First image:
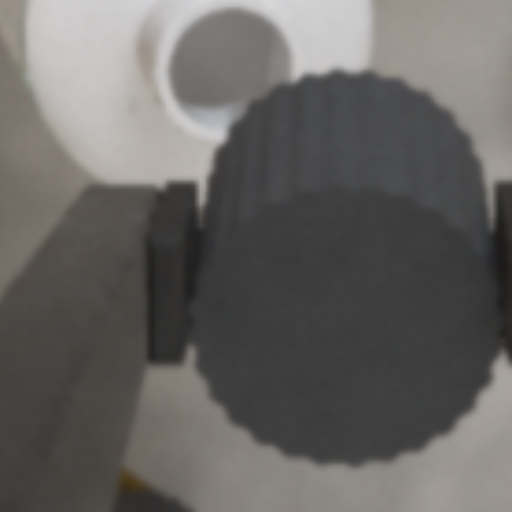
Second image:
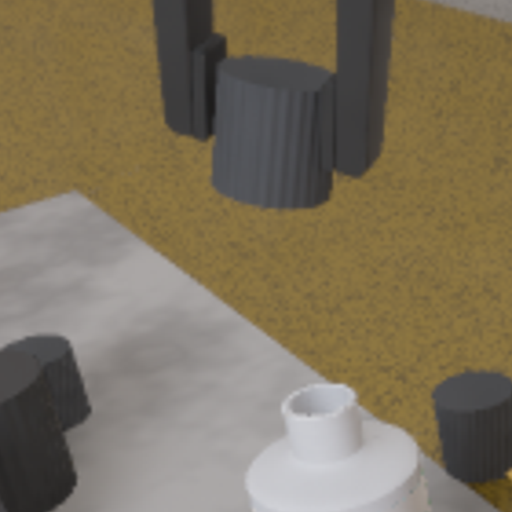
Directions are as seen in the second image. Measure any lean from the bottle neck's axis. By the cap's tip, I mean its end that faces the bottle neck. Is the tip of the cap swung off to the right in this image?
No.
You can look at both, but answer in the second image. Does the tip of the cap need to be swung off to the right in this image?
Yes.
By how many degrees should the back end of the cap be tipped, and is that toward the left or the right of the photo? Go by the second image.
16°, toward the left.
